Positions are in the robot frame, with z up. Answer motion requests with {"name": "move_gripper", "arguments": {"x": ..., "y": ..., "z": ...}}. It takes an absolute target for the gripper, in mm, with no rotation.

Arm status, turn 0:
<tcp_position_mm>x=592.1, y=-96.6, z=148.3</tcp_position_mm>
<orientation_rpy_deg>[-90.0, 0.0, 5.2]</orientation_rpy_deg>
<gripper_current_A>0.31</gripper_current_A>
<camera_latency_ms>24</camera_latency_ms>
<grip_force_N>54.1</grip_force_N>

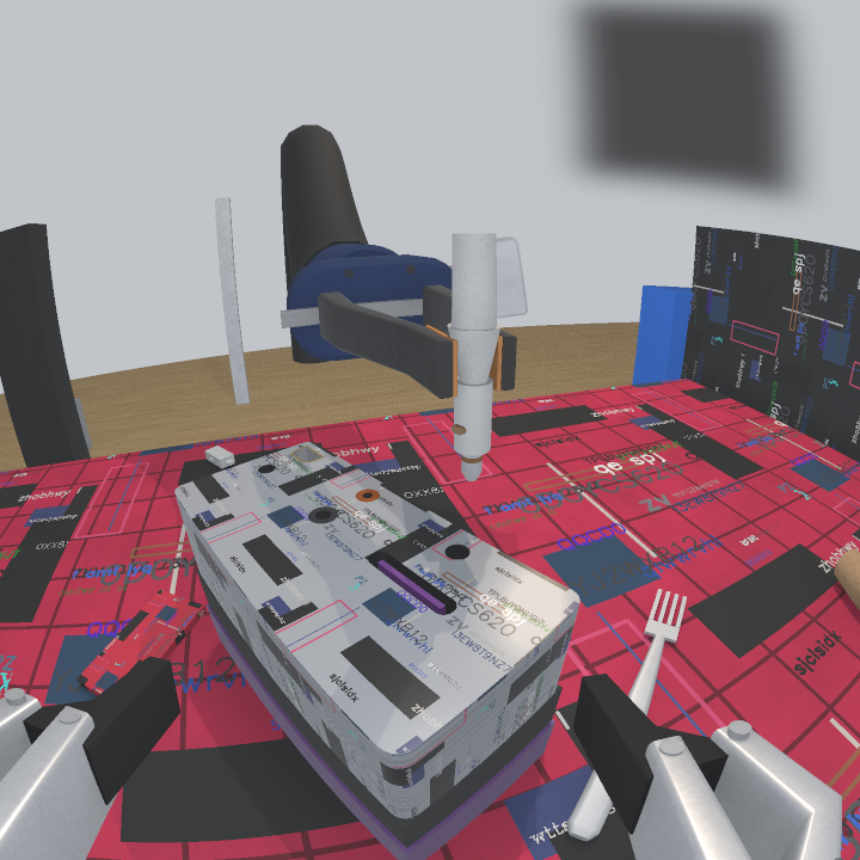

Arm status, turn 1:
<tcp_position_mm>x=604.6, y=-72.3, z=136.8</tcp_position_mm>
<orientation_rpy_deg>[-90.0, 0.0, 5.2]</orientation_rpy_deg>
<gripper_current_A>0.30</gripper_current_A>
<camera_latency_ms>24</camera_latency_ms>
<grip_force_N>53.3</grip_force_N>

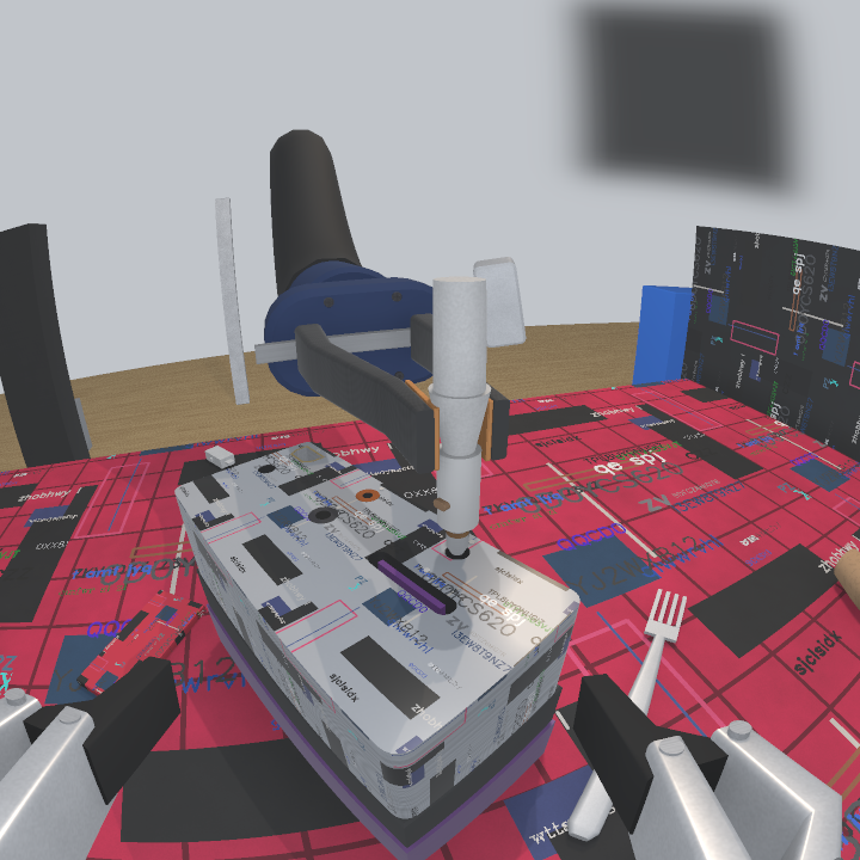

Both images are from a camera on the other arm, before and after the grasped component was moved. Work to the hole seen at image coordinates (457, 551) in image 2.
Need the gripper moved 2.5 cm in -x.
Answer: {"name": "move_gripper", "arguments": {"x": 579.6, "y": -72.3, "z": 136.8}}
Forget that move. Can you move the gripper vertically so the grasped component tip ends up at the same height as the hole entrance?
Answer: {"name": "move_gripper", "arguments": {"x": 604.6, "y": -72.3, "z": 136.6}}
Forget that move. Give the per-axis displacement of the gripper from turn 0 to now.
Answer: x=12.5, y=24.3, z=-11.5
